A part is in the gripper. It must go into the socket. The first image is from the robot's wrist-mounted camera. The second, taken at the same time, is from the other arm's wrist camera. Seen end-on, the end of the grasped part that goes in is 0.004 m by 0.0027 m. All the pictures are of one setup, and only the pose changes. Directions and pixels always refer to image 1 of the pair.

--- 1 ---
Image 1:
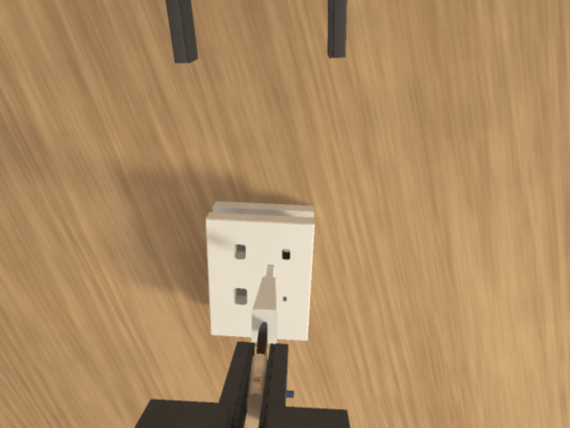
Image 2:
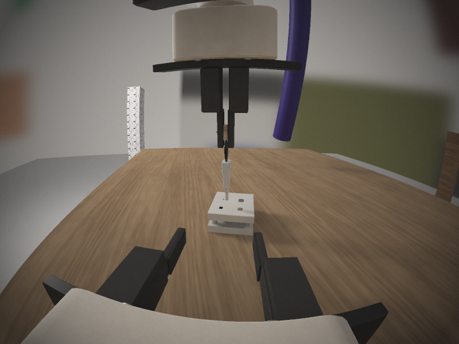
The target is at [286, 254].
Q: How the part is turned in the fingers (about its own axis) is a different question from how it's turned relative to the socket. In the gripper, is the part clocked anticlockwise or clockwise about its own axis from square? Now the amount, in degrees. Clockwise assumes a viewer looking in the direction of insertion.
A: 0°
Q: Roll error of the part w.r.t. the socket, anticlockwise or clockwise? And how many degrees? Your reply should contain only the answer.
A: 0°
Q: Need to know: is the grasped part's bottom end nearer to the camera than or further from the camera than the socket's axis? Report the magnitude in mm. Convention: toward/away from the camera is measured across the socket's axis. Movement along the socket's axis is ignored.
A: 2.7 mm further
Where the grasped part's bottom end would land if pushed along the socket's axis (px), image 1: [272, 258]
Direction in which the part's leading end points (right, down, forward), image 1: [0.02, -0.34, 0.94]

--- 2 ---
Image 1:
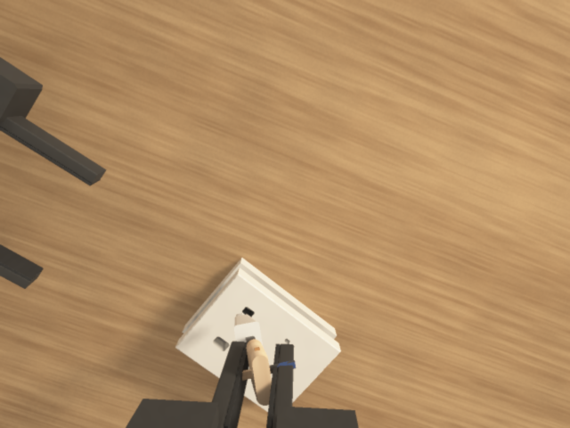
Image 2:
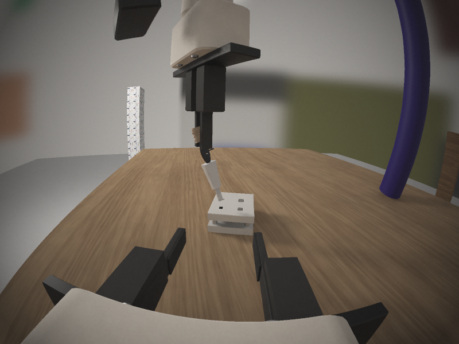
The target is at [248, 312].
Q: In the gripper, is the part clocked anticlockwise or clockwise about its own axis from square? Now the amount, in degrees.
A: 11° anticlockwise
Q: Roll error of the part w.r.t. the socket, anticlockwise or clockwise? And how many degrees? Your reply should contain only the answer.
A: 43° clockwise
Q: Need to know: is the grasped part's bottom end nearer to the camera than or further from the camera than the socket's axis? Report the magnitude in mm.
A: 1.3 mm nearer
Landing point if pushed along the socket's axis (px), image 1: [242, 308]
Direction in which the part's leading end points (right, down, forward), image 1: [-0.18, 0.05, 0.98]

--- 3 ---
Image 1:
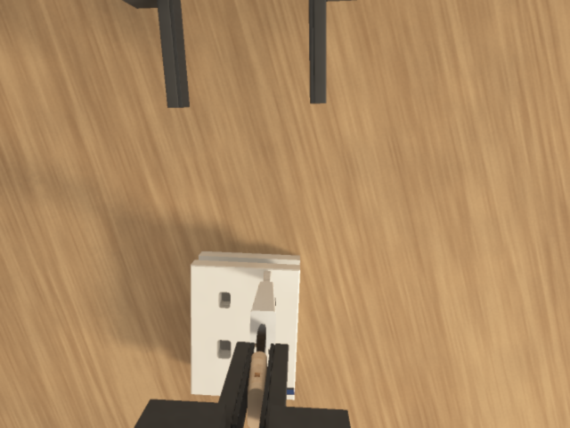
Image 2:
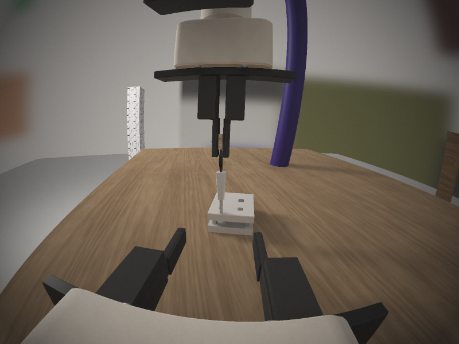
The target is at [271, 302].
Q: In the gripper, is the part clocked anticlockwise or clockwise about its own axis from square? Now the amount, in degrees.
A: 0°
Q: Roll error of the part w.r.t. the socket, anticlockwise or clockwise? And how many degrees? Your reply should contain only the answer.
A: 0°
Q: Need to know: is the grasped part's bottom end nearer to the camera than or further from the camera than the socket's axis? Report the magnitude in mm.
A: 10.1 mm nearer
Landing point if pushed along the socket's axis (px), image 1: [267, 275]
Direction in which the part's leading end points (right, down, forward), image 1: [0.00, -0.28, 0.96]

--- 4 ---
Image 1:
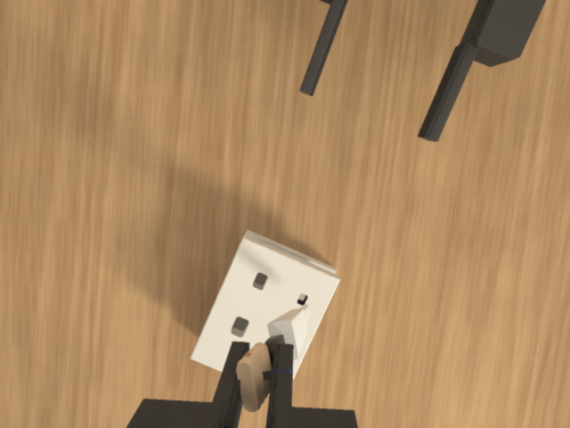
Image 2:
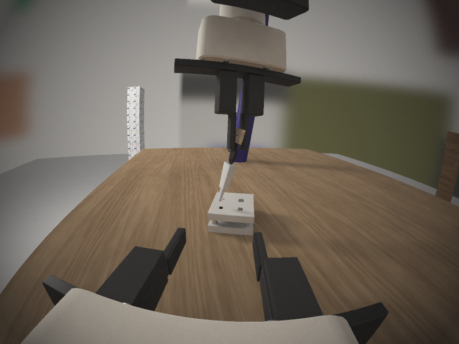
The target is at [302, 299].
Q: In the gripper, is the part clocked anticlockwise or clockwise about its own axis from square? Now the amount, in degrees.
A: 14° anticlockwise
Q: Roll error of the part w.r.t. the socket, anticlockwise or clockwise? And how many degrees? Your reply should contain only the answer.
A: 36° anticlockwise
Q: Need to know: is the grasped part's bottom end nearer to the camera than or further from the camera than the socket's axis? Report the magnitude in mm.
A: 1.9 mm further
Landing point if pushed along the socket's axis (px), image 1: [305, 304]
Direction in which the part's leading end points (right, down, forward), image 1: [0.24, -0.02, 0.97]
